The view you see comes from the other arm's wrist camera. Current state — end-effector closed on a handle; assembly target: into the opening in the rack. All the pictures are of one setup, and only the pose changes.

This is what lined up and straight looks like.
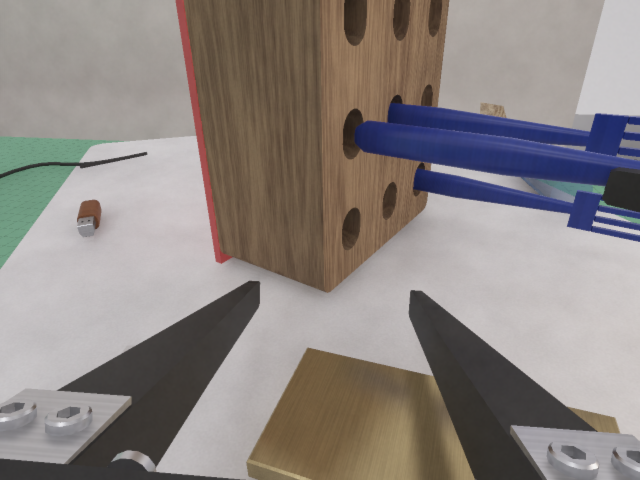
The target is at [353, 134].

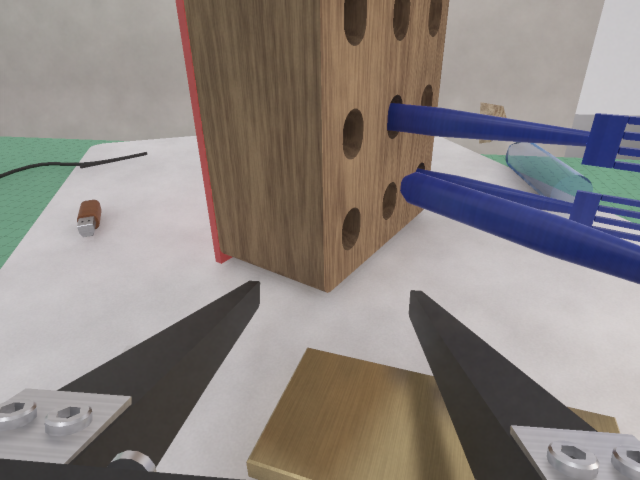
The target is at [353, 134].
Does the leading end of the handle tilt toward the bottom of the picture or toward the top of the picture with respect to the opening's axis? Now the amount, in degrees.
6° up
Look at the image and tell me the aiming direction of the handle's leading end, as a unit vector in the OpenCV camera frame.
[-0.65, -0.36, 0.67]

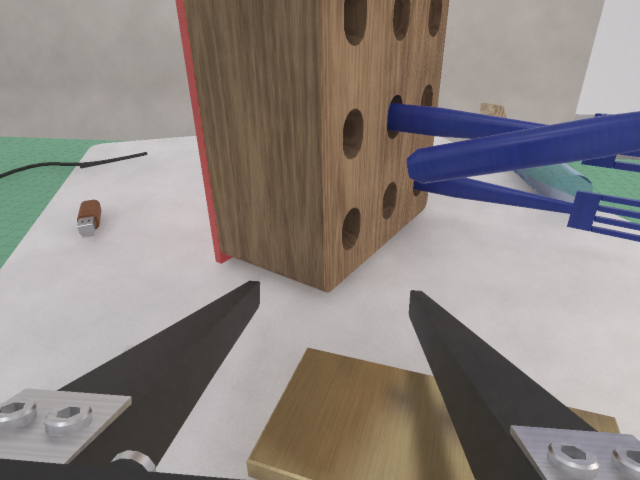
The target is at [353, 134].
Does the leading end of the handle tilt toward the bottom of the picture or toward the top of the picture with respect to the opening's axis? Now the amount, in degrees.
19° down
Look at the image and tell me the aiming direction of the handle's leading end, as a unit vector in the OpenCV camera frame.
[-0.90, 0.09, 0.42]

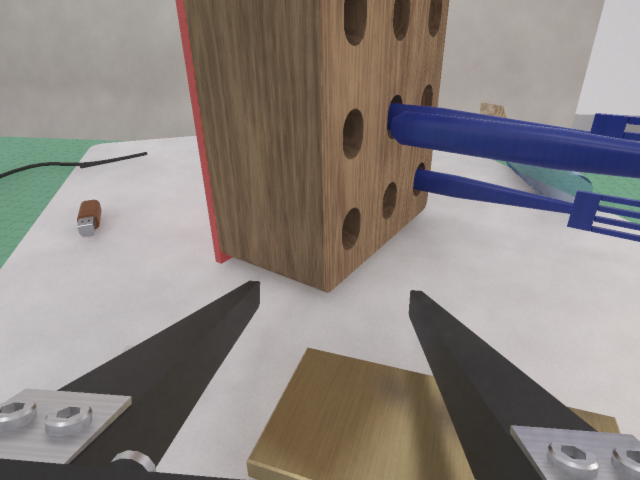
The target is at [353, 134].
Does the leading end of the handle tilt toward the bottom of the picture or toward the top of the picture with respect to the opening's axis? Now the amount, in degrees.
1° up
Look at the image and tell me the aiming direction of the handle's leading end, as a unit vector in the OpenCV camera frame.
[-0.79, -0.27, 0.55]

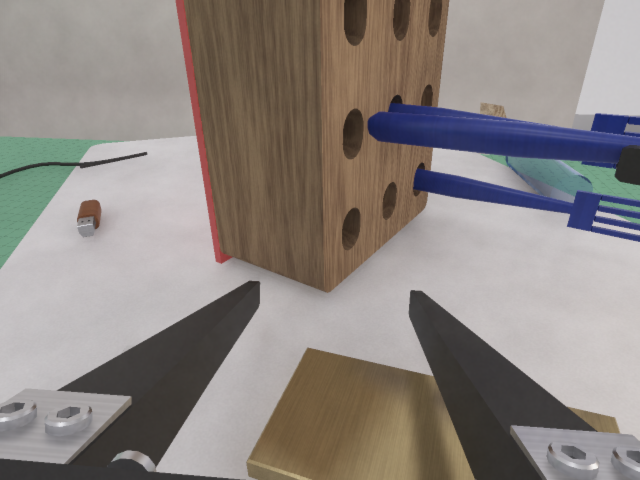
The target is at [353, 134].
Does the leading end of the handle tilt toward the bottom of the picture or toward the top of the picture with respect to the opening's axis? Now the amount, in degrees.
2° down
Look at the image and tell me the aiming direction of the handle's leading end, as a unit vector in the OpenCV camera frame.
[-0.83, -0.22, 0.51]

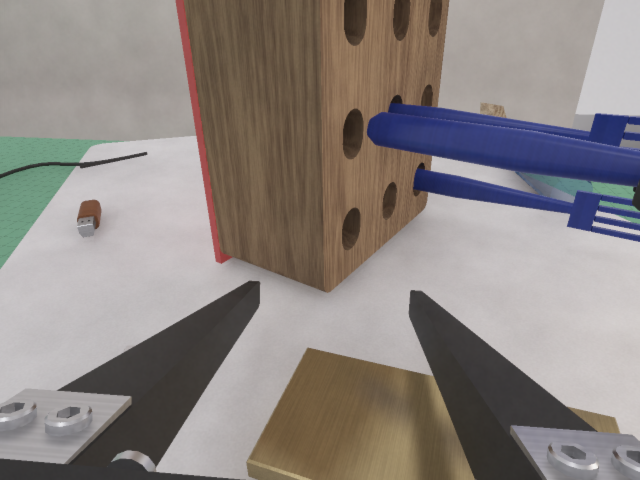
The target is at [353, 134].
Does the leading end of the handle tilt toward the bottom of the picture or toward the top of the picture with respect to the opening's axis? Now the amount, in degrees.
1° up
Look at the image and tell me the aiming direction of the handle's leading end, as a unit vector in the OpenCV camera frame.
[-0.74, -0.29, 0.61]

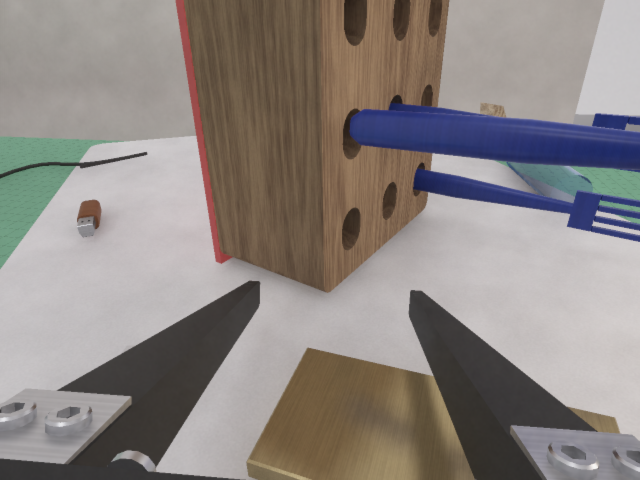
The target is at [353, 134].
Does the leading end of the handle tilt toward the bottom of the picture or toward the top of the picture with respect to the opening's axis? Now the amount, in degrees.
2° down
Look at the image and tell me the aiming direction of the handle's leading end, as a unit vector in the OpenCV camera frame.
[-0.83, -0.22, 0.52]

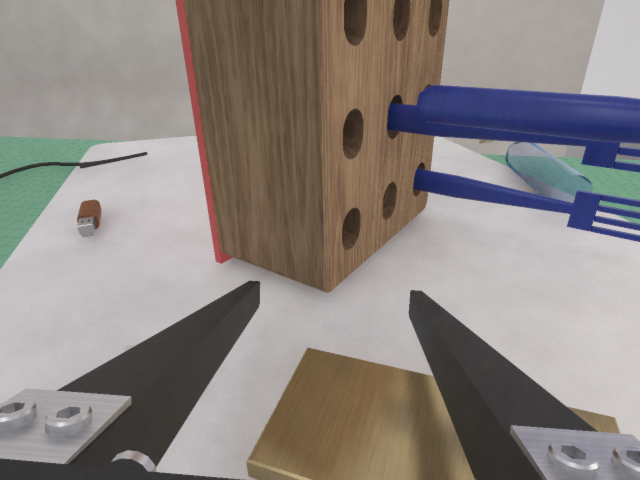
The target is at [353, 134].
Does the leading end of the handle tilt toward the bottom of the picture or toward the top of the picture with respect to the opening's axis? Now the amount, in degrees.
0°
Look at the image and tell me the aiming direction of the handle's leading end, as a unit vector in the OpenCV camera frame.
[-0.82, -0.25, 0.51]
